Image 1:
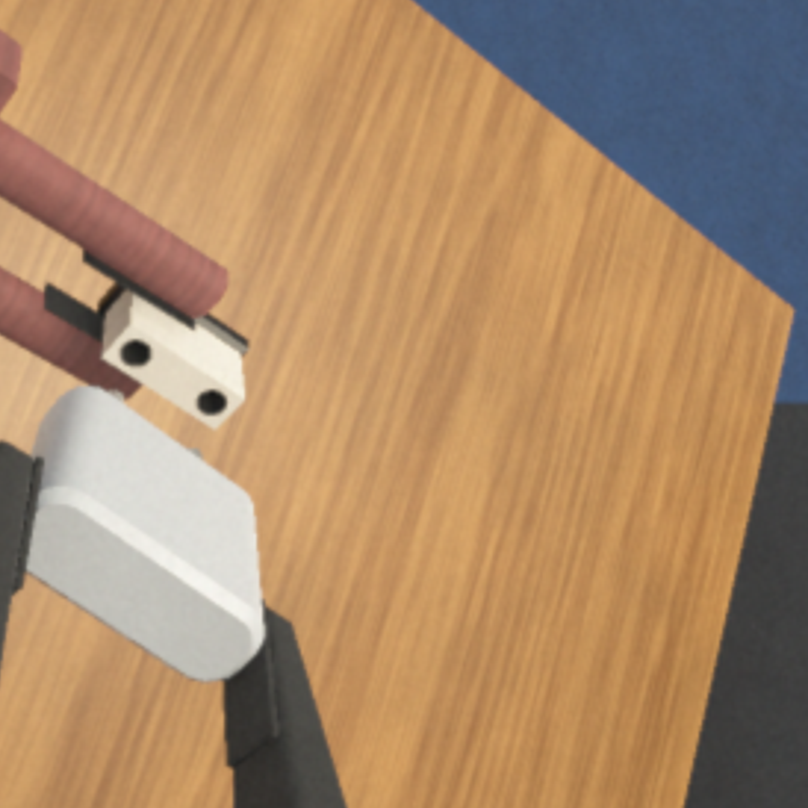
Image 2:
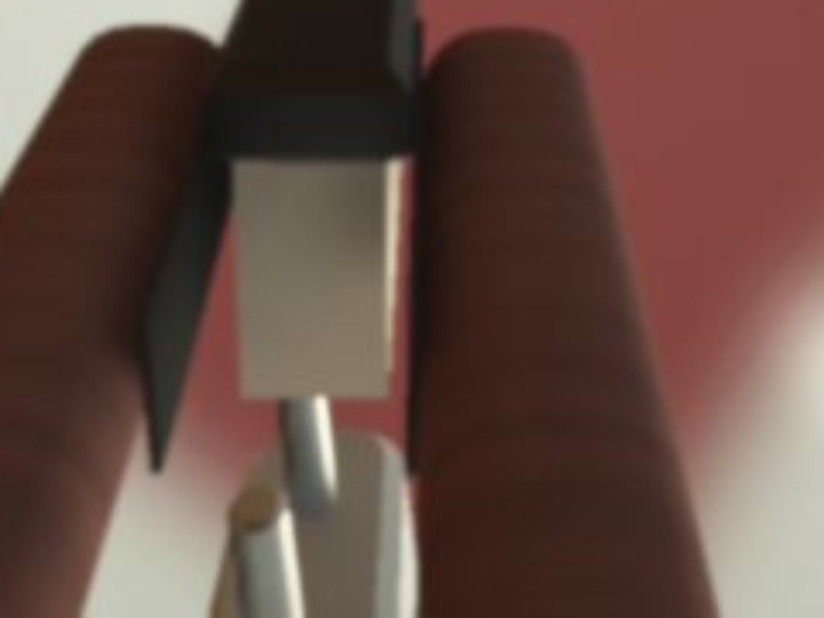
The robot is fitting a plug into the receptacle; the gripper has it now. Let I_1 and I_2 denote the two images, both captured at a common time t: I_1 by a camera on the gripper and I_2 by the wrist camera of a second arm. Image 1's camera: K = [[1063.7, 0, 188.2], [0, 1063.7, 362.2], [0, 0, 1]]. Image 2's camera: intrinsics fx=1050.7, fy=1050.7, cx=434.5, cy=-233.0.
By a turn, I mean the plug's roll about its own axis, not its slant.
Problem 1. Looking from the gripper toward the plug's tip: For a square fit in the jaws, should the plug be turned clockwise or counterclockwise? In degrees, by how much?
1.8° clockwise

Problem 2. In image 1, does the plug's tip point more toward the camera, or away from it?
Away
